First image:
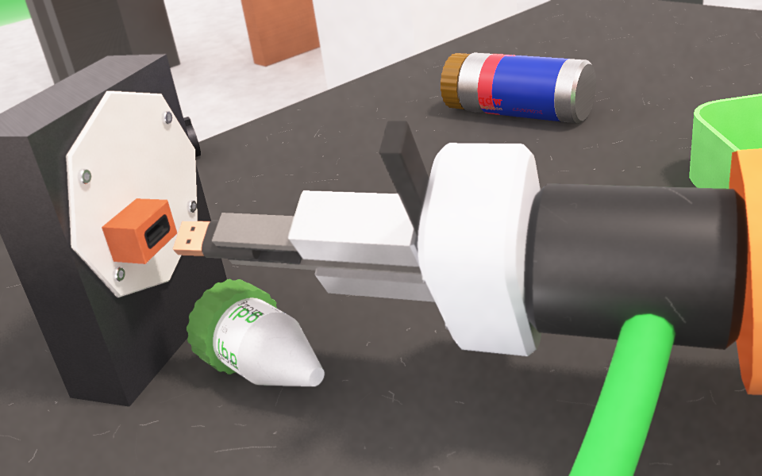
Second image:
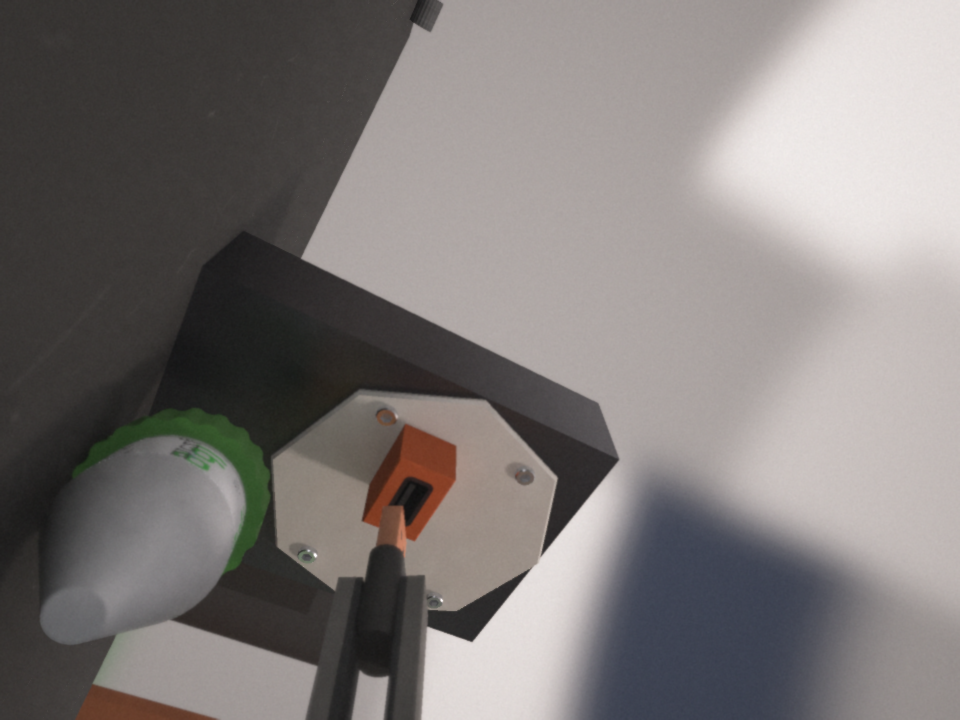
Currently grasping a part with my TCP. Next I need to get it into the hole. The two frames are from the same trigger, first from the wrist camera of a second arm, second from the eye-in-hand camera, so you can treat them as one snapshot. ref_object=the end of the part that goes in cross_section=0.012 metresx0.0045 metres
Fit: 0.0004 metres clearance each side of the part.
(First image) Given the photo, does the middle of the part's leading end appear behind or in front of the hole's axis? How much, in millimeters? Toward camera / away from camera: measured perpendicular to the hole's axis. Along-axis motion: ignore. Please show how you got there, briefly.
The first image: leading end at (179, 238), hole at (157, 231)
The second image: leading end at (394, 524), hole at (407, 502)
Let g be the gap along the axis, d the offset away from the first image's camera, and s the offset downward in the first image
s ≈ 1.9 mm
In the first image it looks 7.9 mm out along the axis: 0.81 g + 0.58 d = 7.9
In the second image it looks -2.3 mm across the axis (right is positive): -0.8 d - 0.6 s = -2.3
Solving: g = 8.7 mm, d = 1.4 mm
Answer: 1.4 mm behind

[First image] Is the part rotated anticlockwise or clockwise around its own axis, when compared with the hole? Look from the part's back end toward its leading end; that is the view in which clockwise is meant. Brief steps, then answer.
Across its leading end, its midline runs from (174, 252) to (184, 223)
Matched to the hole, that would run from (171, 246) to (187, 229)
So it's rolled about 29° anticlockwise
Answer: Anticlockwise
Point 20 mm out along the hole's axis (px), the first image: (204, 234)
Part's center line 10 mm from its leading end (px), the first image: (204, 238)
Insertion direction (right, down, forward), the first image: [-0.94, -0.05, 0.34]
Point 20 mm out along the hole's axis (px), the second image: (400, 565)
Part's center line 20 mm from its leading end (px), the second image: (383, 598)
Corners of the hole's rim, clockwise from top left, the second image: (409, 479), (429, 487), (406, 523), (386, 516)
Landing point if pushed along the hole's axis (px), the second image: (398, 498)
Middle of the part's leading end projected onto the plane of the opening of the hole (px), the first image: (159, 236)

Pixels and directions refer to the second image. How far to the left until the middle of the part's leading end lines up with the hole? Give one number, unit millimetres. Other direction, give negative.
-2.3

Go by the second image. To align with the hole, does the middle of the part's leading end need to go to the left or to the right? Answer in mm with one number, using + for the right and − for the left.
2.3

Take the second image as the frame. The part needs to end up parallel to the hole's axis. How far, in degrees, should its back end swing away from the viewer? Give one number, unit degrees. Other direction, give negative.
-2
